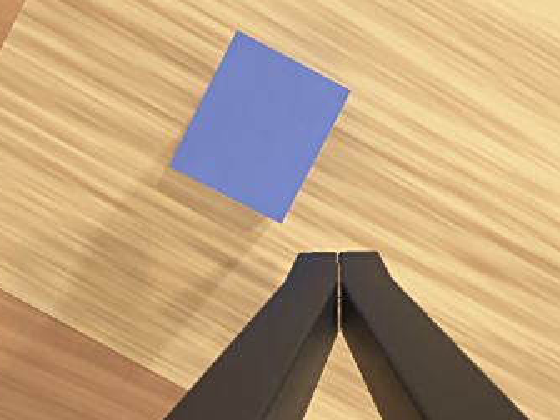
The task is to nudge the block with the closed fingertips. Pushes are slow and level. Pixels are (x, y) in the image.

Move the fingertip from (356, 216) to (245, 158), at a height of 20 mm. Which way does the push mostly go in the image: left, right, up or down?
left

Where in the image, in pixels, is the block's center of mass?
(268, 126)

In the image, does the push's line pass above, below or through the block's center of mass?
Below it

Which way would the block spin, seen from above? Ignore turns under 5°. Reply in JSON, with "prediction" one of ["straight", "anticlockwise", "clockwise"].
{"prediction": "clockwise"}
